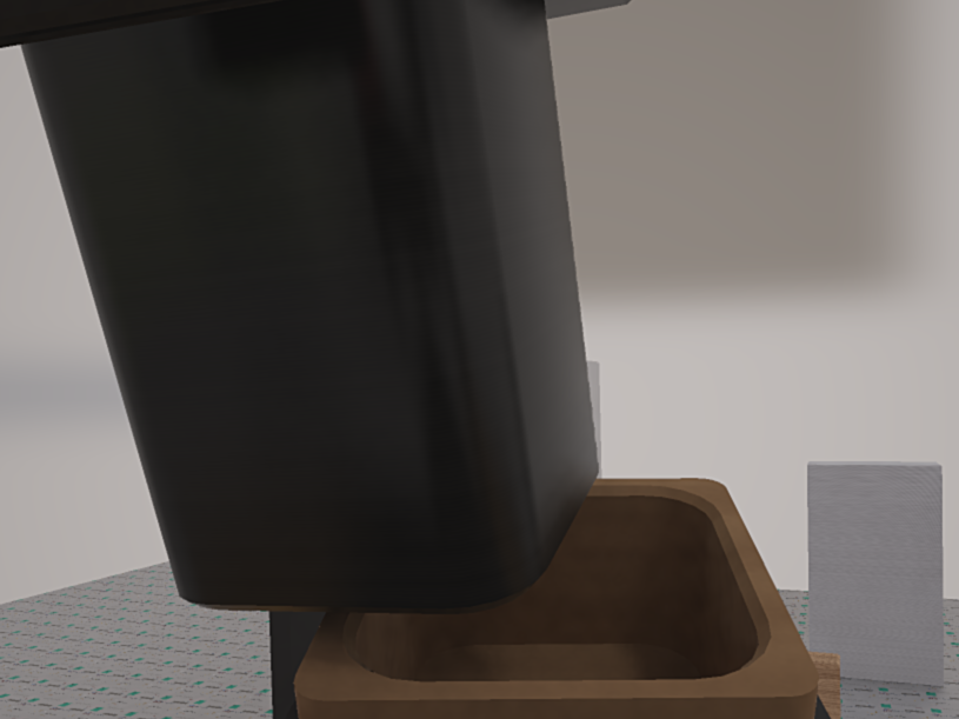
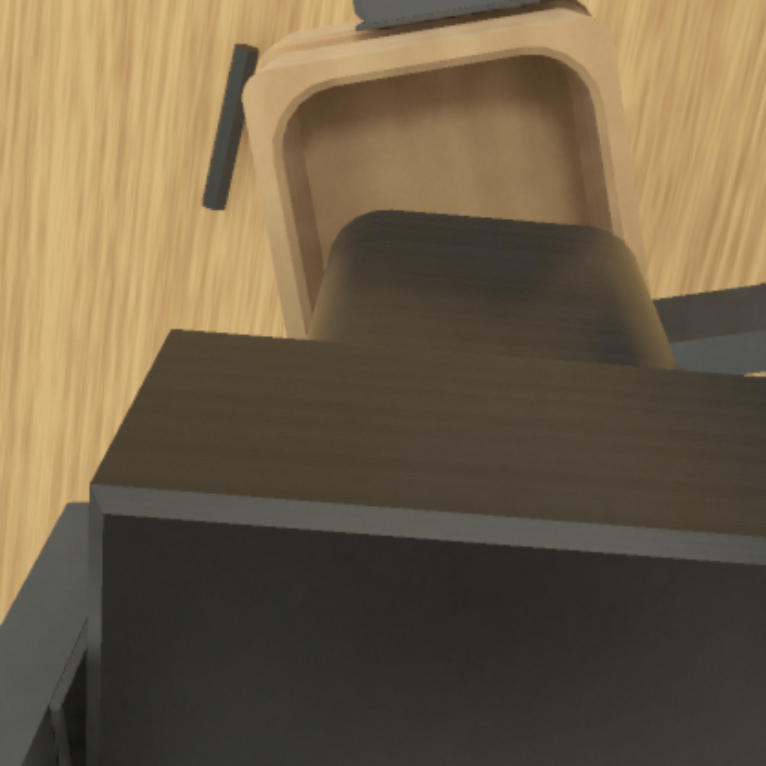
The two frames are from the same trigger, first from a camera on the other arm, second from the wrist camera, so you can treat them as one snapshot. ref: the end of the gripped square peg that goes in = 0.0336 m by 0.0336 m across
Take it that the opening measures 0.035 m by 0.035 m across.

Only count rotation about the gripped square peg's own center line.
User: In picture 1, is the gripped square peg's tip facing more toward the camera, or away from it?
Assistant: away
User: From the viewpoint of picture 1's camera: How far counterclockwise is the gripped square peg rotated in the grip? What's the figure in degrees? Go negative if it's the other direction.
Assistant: -7
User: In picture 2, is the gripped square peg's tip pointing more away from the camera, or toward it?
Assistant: away
